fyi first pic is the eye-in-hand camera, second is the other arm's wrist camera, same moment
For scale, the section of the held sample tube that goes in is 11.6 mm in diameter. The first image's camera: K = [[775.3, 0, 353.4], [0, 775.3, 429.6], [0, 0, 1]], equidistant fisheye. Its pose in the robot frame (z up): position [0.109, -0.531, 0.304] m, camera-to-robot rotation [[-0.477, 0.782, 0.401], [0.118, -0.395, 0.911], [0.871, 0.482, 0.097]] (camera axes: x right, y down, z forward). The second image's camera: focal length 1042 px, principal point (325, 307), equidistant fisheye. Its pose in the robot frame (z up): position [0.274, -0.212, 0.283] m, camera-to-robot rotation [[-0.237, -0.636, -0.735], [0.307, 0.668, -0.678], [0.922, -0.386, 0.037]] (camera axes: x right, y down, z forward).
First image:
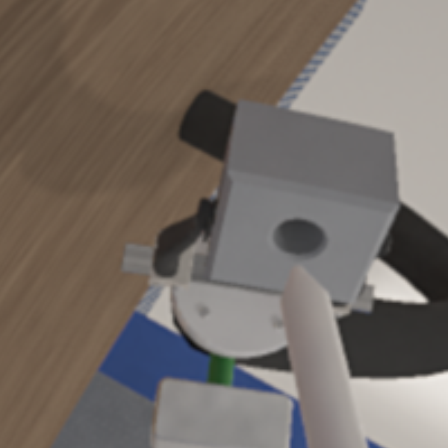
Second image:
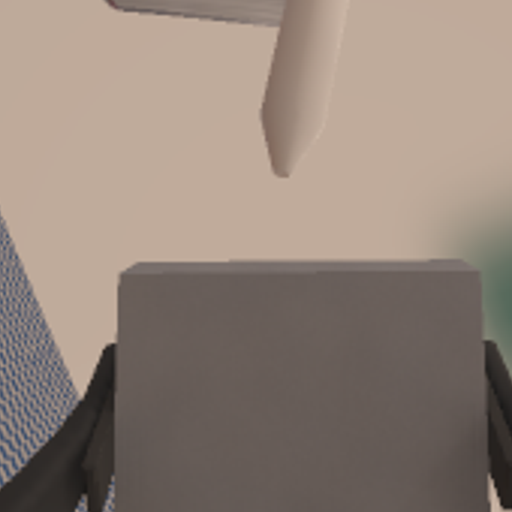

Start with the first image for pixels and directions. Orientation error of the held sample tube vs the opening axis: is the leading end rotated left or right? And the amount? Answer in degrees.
11° left

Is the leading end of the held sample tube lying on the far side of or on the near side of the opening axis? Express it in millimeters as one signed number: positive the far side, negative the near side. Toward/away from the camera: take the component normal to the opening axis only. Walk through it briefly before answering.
The first image: leading end at (297, 269), opening at (297, 240)
The second image: leading end at (281, 174), opening at (299, 300)
Let g be the gap along the axis, d the offset away from the first image's camera, and s the offset to the right in the first image
s ≈ 0.2 mm
In the first image it looks 7.1 mm out along the axis: 0.7 g + 0.71 d = 7.1
In the second image it looks 21.9 mm out along the axis: 0.97 g + 0.23 d - 0.05 s = 21.9
Solving: g = 26.4 mm, d = -16.0 mm
Answer: -16.0

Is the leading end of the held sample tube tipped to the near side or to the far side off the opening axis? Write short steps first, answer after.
If it were straight, the held sample tube would be seen about 47° from end-on
It's seen about 46° from end-on
Its tail end leans 47 - 46 = 1° to the near side, so its leading end points to the far side
Answer: Far side
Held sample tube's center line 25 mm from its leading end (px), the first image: (315, 350)
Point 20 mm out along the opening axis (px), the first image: (295, 294)
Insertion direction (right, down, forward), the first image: [-0.01, -0.85, 0.52]
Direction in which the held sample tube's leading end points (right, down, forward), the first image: [-0.20, -0.83, 0.52]
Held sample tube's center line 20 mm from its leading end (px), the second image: (301, 75)
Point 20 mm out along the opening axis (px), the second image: (298, 176)
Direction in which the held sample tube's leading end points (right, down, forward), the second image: [-0.17, 0.94, -0.29]
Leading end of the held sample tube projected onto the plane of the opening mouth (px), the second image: (281, 323)
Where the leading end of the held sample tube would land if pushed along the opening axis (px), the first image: (300, 197)
